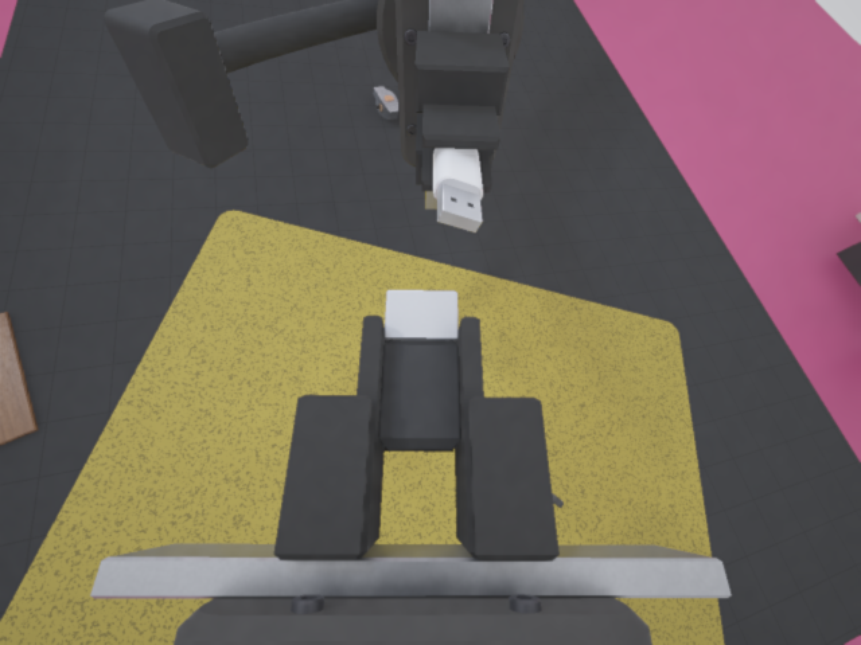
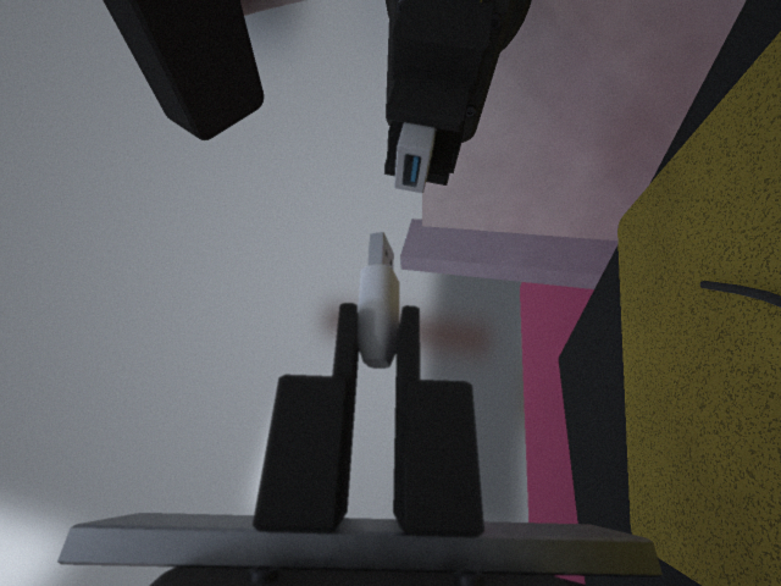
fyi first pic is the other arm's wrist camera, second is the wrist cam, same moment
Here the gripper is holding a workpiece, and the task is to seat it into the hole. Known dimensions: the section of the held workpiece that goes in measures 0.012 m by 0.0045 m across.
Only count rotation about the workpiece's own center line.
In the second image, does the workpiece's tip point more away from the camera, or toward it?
away
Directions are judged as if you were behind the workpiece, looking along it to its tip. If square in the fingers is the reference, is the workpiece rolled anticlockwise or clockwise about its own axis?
anticlockwise
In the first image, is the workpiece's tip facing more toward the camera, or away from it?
toward
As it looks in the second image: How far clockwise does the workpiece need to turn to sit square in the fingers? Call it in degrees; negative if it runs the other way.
18
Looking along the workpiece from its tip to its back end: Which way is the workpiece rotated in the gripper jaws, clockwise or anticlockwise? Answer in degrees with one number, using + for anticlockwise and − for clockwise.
-18
